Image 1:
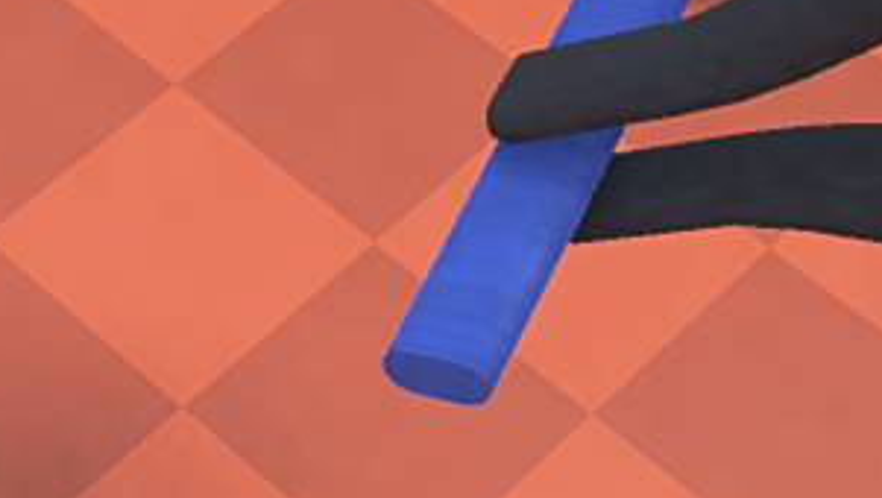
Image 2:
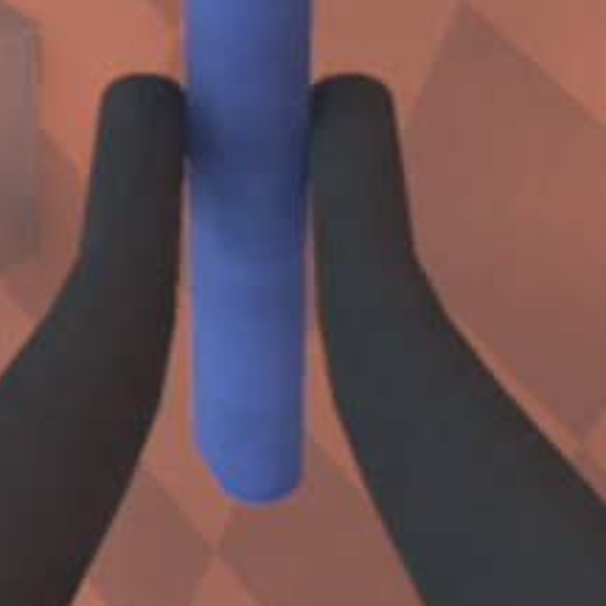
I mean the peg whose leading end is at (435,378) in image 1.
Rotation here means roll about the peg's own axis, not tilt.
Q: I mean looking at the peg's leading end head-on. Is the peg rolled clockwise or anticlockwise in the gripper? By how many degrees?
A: 24° clockwise
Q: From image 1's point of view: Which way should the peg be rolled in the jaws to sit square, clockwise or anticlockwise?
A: anticlockwise
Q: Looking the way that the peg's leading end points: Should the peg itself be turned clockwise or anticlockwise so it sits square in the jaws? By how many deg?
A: 24° clockwise
